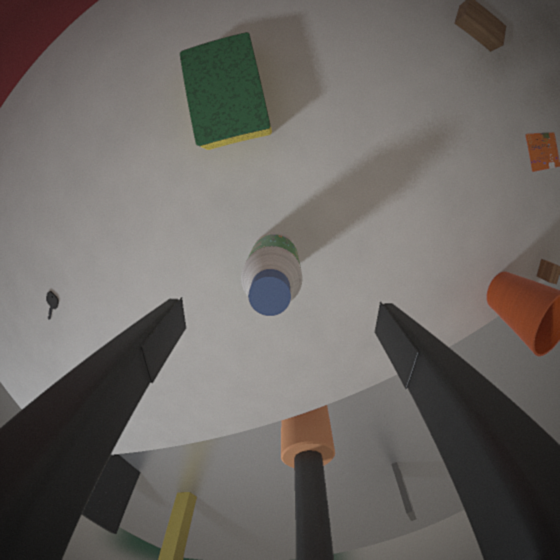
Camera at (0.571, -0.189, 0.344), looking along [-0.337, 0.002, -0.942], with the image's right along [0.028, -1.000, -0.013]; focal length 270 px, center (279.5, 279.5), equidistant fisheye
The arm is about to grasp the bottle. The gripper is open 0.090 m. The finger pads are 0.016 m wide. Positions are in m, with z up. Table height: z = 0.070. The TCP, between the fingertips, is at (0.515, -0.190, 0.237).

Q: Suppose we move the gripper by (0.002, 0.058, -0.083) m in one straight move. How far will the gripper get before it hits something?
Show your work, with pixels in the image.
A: Path of the gripper's tip: (280, 316) to (205, 259)
Height above the table: 0.167 m to 0.084 m
After 0.073 m, a finger hits the bottle at (287, 286).
Answer: About 0.073 m

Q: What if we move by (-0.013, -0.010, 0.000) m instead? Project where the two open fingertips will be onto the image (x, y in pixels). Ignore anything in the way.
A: (207, 337) and (391, 339)

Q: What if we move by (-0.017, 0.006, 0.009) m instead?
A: (172, 351) and (364, 357)
